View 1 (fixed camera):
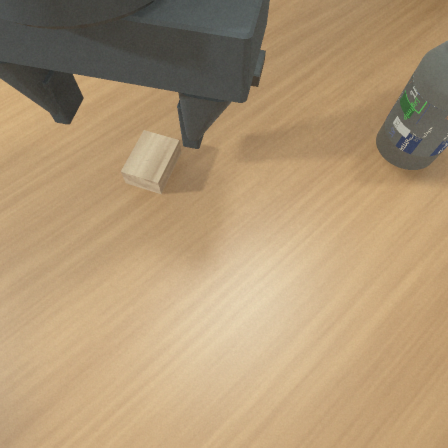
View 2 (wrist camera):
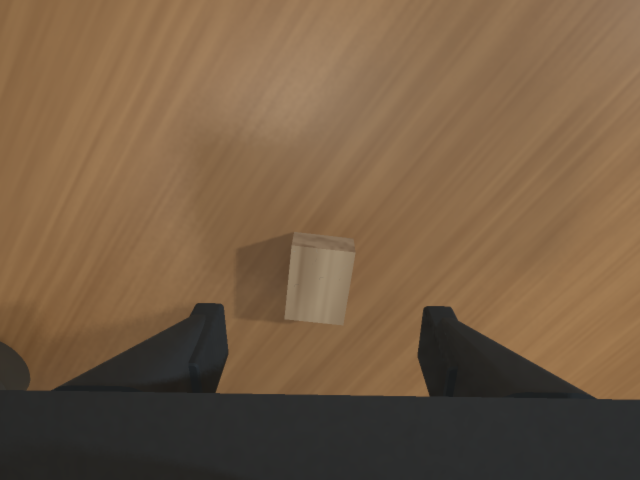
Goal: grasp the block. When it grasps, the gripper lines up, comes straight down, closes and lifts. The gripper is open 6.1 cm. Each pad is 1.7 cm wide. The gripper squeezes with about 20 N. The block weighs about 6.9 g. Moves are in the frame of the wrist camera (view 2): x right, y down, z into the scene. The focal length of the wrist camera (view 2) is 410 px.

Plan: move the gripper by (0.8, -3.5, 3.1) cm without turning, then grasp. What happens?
It slips out as the fingers close.

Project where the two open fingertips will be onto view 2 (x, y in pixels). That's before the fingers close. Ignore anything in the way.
(264, 224) and (420, 225)

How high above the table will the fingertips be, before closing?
0.7 cm

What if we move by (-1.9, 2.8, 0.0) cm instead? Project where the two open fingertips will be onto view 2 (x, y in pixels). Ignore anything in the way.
(165, 417) and (358, 420)

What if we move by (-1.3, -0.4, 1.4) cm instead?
(198, 309) and (372, 312)

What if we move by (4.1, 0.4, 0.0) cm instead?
(356, 343) and (550, 346)

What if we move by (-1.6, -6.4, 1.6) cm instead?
(190, 139) and (362, 140)
